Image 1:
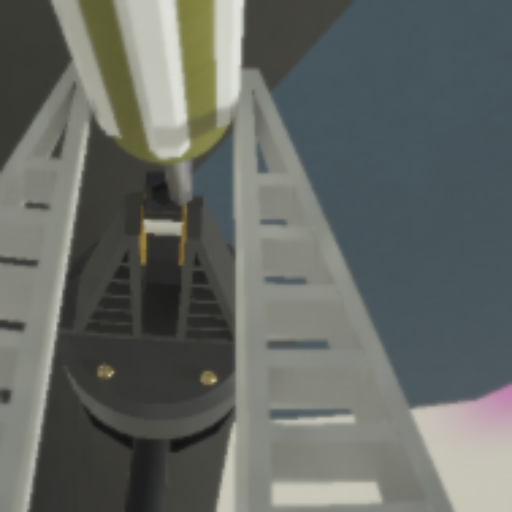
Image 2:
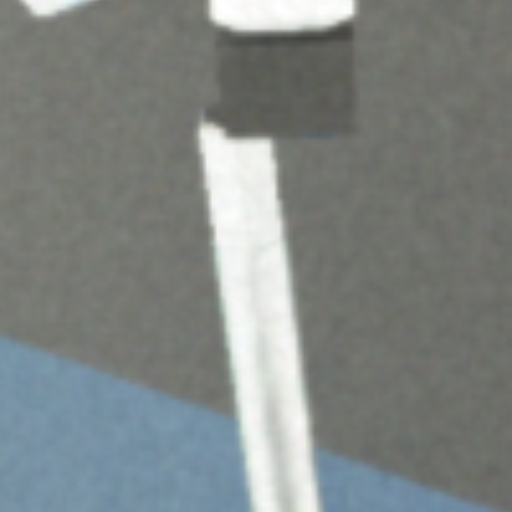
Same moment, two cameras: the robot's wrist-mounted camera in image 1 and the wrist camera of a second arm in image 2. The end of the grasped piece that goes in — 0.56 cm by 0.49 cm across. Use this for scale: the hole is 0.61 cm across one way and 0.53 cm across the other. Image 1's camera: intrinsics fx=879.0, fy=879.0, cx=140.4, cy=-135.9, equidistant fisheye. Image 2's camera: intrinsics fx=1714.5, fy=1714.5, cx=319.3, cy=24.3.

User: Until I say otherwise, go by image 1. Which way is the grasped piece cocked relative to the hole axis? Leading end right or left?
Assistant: Right
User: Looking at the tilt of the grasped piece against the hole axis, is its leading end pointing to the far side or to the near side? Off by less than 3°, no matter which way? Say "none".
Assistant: none
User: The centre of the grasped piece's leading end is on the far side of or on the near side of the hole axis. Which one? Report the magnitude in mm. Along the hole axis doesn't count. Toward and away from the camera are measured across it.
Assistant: Near side, 0.5 mm
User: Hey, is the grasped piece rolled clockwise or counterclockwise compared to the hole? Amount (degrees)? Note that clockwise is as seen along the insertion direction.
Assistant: Can't tell exactly from this view: somewhere between 9° clockwise and 19° counterclockwise. A closer look or another angle would help.
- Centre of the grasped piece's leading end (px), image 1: (181, 194)
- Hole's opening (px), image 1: (164, 192)
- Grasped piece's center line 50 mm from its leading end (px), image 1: (170, 125)
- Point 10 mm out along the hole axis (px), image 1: (164, 180)
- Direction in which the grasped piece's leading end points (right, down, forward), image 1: [0.08, 0.59, 0.80]
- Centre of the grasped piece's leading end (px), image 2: (233, 113)
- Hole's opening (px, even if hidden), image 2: (289, 104)
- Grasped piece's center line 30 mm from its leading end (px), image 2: (278, 440)
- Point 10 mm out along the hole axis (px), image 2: (295, 220)
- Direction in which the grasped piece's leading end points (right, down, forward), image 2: [-0.10, -0.89, -0.45]
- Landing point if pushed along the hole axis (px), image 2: (233, 110)
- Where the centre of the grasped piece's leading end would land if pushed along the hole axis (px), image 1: (181, 194)
